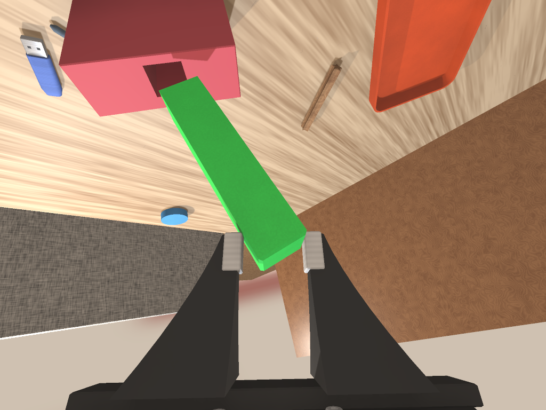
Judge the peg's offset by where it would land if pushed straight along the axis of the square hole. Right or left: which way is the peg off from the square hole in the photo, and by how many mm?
Right, 7.8 mm
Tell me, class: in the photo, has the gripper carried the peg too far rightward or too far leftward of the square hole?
It has carried it too far rightward.
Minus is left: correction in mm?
-7.8 mm
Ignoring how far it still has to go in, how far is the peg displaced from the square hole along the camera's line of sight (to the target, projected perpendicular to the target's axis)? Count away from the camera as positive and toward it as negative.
-7.6 mm
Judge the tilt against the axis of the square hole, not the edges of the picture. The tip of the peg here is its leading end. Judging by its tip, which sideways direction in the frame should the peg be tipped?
Right
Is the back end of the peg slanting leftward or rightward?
It slants rightward.
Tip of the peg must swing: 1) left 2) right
2
